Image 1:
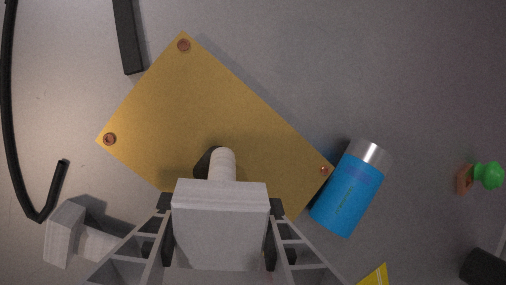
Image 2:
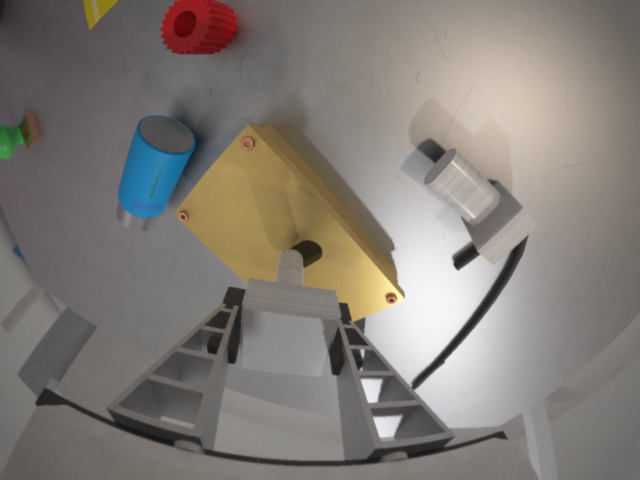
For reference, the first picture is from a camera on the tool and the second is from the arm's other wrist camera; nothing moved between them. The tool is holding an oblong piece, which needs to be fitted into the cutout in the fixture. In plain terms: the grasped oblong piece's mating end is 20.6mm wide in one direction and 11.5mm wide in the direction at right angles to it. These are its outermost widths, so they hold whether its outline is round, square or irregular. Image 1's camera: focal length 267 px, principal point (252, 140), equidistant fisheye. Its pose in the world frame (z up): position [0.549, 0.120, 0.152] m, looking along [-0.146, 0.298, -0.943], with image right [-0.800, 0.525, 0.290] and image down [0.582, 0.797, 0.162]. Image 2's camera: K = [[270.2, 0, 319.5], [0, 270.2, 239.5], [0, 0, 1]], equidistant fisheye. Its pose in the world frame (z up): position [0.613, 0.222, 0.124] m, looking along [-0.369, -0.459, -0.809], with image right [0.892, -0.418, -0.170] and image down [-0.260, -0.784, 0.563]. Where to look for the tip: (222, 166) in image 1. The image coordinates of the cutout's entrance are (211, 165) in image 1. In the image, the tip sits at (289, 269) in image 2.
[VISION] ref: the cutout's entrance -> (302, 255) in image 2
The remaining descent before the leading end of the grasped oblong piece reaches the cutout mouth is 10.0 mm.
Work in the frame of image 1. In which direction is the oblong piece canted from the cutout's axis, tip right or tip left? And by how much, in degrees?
Right, 12.1 deg

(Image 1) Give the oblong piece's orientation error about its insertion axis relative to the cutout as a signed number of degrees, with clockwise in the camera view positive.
-37.6°

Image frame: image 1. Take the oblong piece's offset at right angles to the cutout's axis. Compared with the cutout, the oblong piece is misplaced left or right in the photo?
Right

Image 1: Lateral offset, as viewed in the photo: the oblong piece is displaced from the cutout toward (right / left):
Right

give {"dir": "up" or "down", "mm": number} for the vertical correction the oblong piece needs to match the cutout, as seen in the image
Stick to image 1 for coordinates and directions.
{"dir": "down", "mm": 1.6}

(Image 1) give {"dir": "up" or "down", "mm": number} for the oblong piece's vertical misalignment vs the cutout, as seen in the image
{"dir": "up", "mm": 1.6}

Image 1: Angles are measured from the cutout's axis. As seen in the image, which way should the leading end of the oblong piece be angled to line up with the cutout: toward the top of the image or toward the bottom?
bottom

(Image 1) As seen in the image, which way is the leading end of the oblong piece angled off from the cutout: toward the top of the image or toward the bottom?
top

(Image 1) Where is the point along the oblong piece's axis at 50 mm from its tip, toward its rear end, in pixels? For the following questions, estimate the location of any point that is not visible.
(219, 243)

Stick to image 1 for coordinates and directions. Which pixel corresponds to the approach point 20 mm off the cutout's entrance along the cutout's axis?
(217, 176)

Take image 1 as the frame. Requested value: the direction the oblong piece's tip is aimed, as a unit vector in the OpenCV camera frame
[-0.08, -0.39, 0.92]

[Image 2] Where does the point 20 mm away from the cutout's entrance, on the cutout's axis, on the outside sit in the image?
(292, 283)

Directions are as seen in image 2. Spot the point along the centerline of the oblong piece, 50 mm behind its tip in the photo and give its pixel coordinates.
(285, 346)

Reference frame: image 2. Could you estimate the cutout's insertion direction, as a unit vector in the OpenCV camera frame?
[0.17, -0.56, 0.81]

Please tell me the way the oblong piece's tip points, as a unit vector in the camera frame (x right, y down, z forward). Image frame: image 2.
[-0.08, -0.39, 0.92]

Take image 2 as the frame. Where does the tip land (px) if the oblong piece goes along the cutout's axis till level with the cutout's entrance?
(294, 256)

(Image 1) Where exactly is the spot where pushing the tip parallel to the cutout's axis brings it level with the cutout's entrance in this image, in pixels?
(218, 161)
